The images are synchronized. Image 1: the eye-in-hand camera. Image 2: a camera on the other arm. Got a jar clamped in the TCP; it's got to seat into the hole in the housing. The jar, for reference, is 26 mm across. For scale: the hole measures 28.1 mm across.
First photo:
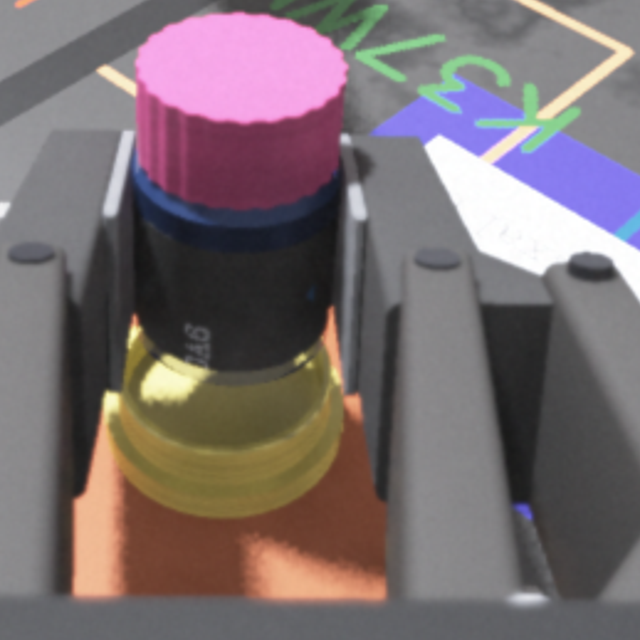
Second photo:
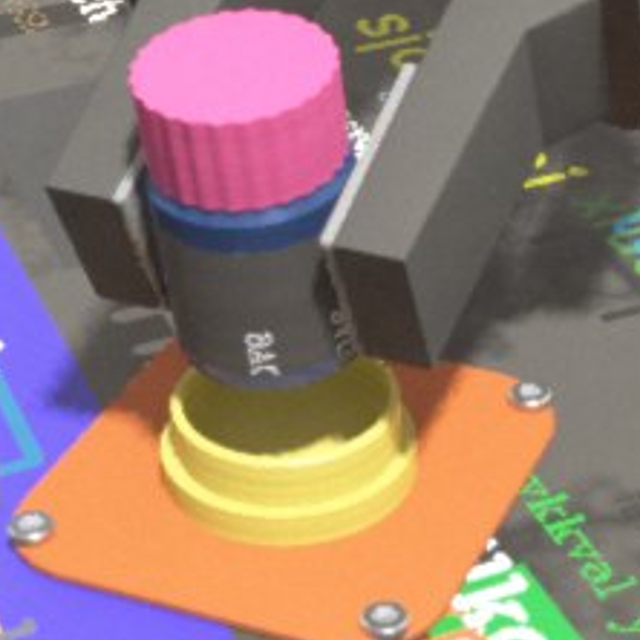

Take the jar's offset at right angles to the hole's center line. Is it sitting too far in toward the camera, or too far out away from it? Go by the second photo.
Too far out away from it

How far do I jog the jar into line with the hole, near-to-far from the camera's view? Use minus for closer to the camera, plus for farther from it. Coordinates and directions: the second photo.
-1 mm

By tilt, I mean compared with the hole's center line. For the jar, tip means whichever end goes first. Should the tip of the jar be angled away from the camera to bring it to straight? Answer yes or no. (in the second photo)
no

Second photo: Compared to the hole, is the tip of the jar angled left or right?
Right.
